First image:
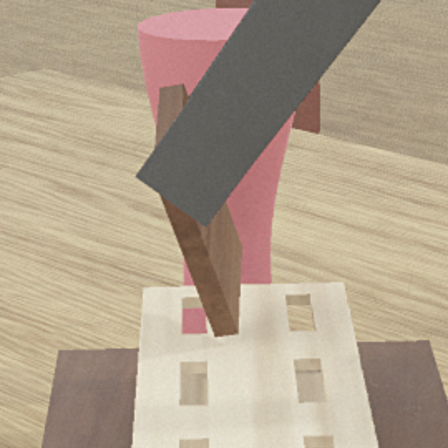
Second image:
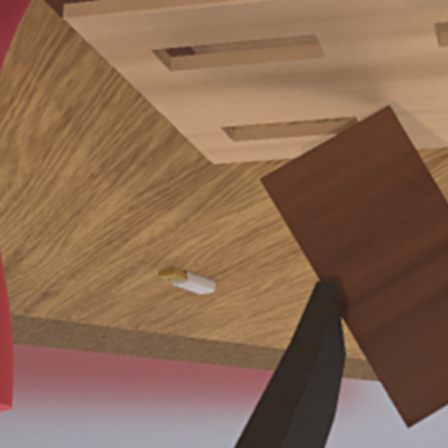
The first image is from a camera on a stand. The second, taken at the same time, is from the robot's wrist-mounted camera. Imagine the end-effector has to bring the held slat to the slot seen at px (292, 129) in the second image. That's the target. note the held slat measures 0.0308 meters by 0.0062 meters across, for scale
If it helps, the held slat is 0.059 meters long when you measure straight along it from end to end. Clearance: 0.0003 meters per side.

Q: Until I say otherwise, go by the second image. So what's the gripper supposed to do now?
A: Tilt the held slat's back end 32° to the left and 4° nearer to the camera, pivoting on its tip. Roll it 7° anticlockwise, as seen from its back end. Move the held slat 7.4 mm to the left and 12.6 mm further from the camera. Then guide it straight in.
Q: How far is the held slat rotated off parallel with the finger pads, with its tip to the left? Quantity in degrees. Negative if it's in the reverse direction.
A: 31
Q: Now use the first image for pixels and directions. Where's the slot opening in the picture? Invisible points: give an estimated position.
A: [193, 315]
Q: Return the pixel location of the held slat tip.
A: [229, 291]
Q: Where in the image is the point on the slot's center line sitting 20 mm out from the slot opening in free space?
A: [191, 242]
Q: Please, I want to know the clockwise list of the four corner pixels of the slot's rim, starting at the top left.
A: [181, 297], [206, 296], [207, 333], [180, 334]
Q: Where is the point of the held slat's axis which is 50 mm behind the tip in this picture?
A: [178, 156]
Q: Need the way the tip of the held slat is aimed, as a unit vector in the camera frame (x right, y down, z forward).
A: [0.27, 0.62, 0.73]
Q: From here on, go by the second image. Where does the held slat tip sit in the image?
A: [326, 145]
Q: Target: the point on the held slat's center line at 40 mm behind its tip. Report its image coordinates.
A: [424, 309]
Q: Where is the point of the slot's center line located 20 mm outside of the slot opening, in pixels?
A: [289, 211]
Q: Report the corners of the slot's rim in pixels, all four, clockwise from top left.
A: [220, 127], [355, 116], [363, 131], [233, 141]
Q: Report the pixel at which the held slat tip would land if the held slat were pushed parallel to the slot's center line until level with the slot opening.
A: [327, 103]
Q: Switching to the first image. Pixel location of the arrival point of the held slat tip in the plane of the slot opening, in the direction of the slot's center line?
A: [229, 327]
